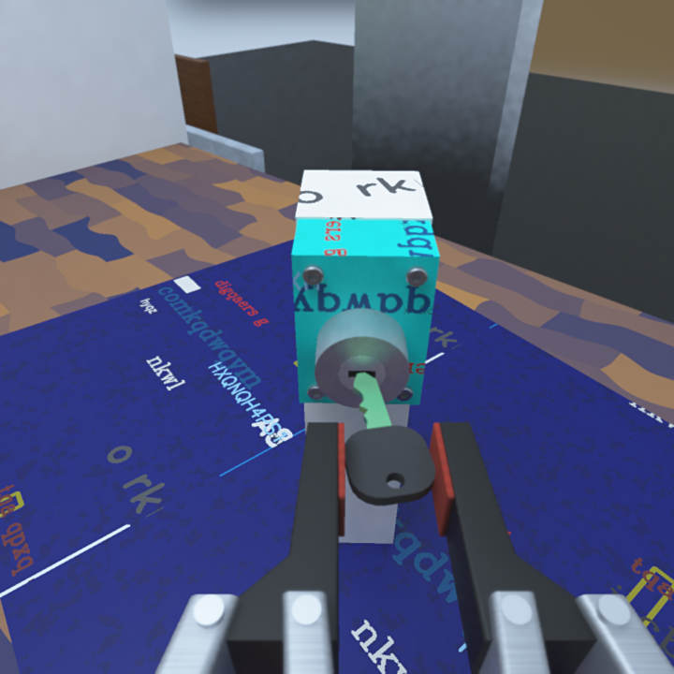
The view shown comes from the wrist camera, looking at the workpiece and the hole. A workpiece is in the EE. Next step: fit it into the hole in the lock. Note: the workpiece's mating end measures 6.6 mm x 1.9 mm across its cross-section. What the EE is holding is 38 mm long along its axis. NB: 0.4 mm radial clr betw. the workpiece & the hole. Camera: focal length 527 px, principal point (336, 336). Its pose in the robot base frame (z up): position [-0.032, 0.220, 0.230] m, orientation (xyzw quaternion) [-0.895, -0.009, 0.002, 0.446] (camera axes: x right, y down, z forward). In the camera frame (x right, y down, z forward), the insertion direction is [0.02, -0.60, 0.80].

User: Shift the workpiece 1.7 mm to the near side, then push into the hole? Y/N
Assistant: No. That move goes the wrong way. Swing the workpiece's back end 11.1 degrees left and 2.2 degrees to the near side, pivoting on its tip. Move the workpiece 1.7 mm to the far side. Then guide it straight in.
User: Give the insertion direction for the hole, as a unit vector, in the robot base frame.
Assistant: [0.00, 1.00, 0.00]
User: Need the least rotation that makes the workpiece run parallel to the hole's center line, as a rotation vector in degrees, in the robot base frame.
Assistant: [-2, 0, -11]
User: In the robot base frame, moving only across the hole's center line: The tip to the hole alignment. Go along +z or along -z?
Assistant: -z
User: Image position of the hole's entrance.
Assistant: (362, 374)
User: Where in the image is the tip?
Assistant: (361, 375)
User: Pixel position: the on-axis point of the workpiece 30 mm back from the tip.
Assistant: (389, 467)
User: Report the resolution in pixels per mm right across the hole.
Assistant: 3.7
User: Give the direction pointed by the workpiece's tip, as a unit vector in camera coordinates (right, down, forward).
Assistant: [-0.18, -0.62, 0.77]
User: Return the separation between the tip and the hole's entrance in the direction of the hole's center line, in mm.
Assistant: 2.5 mm
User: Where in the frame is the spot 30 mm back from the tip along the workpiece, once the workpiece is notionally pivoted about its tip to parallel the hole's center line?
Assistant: (363, 466)
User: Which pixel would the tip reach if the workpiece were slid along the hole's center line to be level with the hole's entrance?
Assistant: (360, 369)
